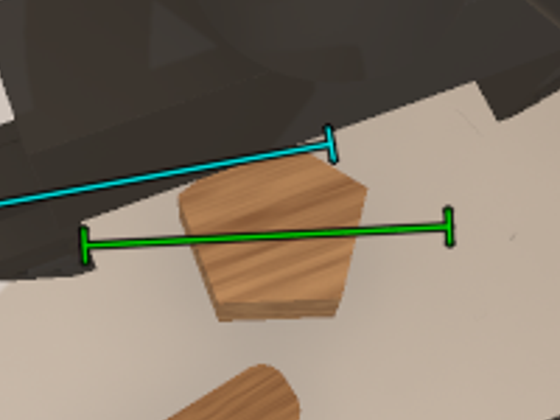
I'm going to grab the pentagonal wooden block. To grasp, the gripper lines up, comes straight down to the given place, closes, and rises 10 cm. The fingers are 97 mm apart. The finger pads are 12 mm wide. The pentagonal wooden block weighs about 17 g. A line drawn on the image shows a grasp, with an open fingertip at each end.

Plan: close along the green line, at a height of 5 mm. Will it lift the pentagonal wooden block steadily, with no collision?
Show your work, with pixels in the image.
Open fingertips: (84, 245) and (449, 226)
Way in: clear.
The fingers overlap it by 13 mm from their tips.
Width at the pads: 48 mm
Once gripped, the pads press on it head-on.
Weight: about 17 g
Center of mass: (273, 232), 1 mm horizontally from the middle of where it's gripped
The pads can hold that.
Answer: Yes
